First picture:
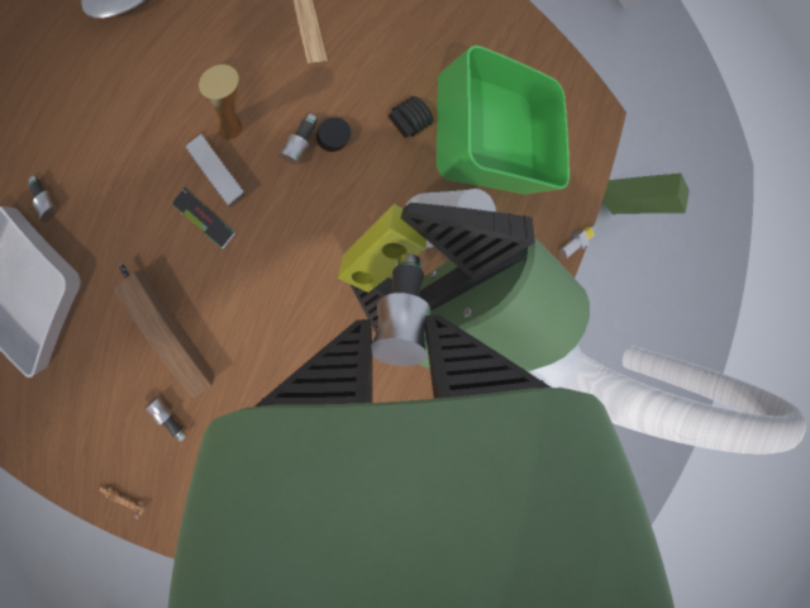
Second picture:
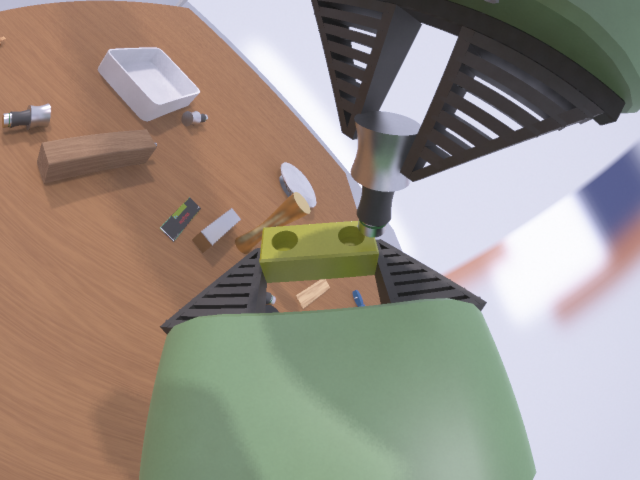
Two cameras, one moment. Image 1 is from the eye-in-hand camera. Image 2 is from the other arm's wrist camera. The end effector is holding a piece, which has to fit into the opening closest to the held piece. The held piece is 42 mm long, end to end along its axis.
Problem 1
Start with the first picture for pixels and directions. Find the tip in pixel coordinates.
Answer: (409, 262)

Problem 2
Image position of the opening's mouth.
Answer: (394, 251)

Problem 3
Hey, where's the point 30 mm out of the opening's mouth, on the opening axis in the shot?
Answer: (386, 310)

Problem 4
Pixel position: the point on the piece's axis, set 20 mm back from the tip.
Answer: (404, 301)

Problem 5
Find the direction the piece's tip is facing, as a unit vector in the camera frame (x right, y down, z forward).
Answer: [0.10, -0.81, 0.58]

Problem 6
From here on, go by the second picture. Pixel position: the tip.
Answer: (371, 228)

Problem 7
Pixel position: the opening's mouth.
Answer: (351, 235)

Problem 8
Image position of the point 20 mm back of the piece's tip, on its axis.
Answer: (379, 184)

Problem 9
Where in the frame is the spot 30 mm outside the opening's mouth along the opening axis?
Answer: (354, 174)

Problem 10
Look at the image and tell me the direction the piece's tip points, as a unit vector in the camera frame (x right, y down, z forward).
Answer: [0.00, 0.70, 0.71]

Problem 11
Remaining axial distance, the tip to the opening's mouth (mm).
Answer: 7.9 mm

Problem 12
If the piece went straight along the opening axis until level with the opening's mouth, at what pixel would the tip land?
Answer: (369, 241)

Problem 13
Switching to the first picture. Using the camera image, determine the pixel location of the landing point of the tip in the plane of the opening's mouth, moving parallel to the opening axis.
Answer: (411, 247)

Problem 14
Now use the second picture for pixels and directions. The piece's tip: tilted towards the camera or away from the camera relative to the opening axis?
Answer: Towards

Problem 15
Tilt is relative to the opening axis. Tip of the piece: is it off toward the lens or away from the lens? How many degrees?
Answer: Toward the lens, 4°

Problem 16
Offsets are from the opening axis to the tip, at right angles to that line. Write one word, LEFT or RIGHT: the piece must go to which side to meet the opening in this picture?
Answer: LEFT

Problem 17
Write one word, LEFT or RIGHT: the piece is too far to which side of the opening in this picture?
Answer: RIGHT

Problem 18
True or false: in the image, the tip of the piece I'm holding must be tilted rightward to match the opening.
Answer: True

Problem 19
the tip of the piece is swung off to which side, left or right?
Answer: left

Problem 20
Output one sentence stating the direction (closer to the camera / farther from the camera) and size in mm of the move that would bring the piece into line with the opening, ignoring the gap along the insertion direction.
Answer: Move it 2.3 mm farther from the camera.

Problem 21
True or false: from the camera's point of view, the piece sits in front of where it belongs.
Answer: True
